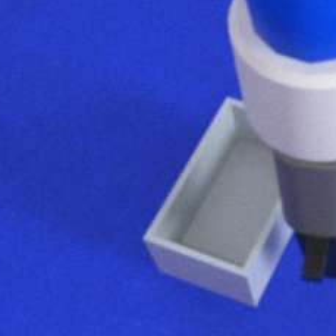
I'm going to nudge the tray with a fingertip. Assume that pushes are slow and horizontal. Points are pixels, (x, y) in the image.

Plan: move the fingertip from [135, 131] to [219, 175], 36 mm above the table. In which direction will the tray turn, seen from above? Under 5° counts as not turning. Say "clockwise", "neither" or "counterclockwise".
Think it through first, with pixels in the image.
In the image, it goes mostly right.
The center of mass is at [242, 203]. Projected to the push's height, it's at [237, 186].
The push's line passes through the center of mass.
Pushing right, through the center of mass, slides it with almost no turn.
Answer: neither
